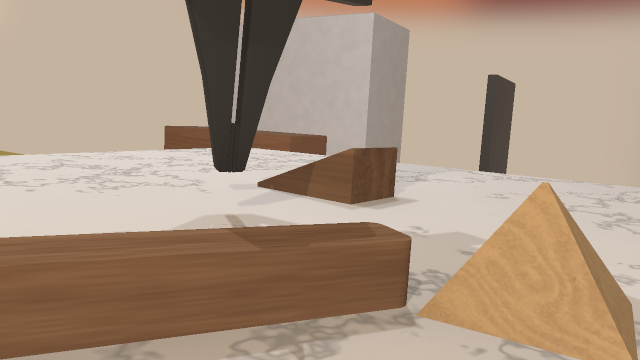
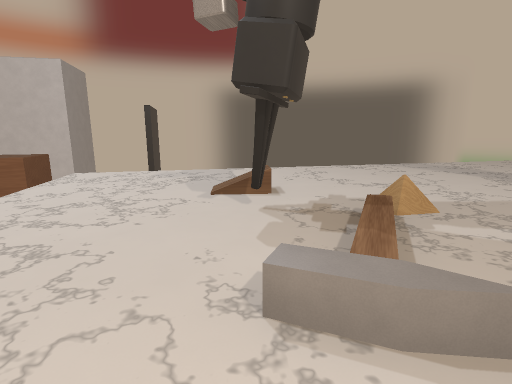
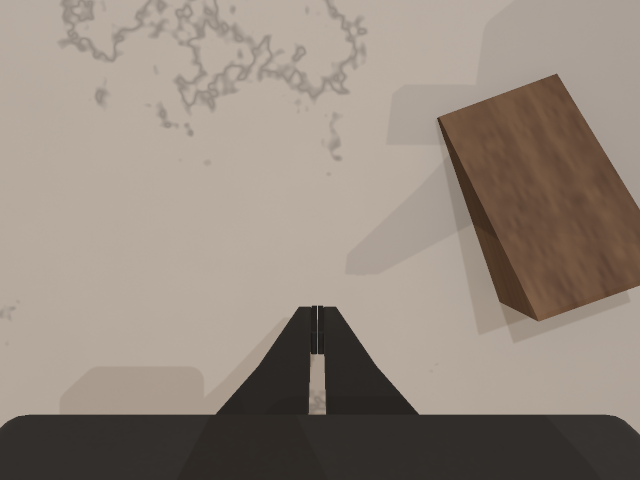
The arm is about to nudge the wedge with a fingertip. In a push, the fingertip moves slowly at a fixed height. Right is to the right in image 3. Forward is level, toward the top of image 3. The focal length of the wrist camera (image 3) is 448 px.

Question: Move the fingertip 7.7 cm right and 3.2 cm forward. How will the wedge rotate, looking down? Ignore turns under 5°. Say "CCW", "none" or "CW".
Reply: none
